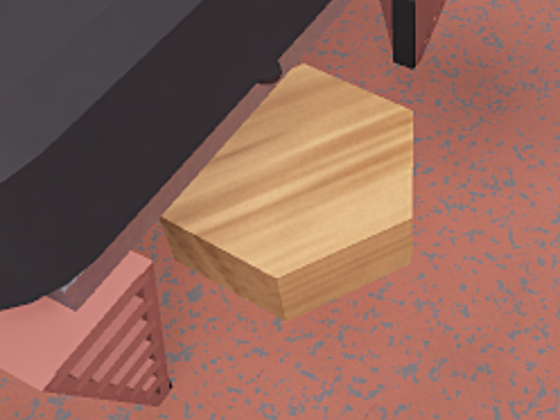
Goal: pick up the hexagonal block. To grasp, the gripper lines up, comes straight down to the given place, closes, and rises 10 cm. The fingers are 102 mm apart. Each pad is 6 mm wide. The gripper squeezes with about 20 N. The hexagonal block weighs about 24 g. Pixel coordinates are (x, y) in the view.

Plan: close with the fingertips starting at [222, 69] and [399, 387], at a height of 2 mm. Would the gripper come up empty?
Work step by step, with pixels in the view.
Way in: clear.
The fingers overlap it by 15 mm from their tips.
Width at the pads: 52 mm
Once gripped, the pads press on it head-on.
Weight: about 24 g
Center of mass: [295, 184], 0 mm horizontally from the middle of where it's gripped
The pads can hold that.
Answer: No.
